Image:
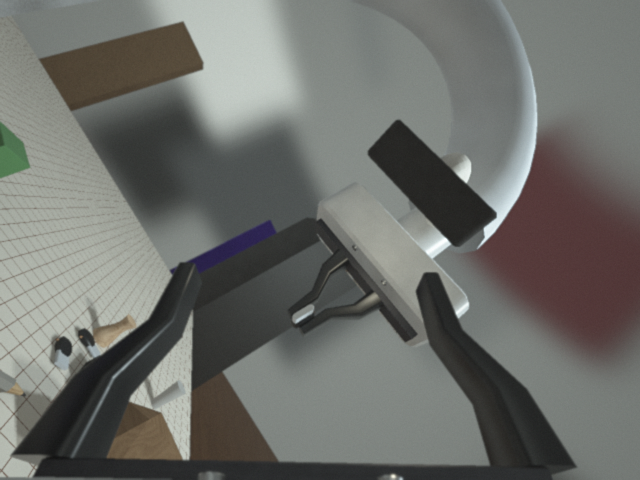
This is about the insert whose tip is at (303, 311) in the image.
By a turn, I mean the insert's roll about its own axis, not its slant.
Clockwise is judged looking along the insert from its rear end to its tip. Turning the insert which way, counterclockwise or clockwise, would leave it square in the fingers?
clockwise
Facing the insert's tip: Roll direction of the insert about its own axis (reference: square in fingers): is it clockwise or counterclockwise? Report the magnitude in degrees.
clockwise, 4°
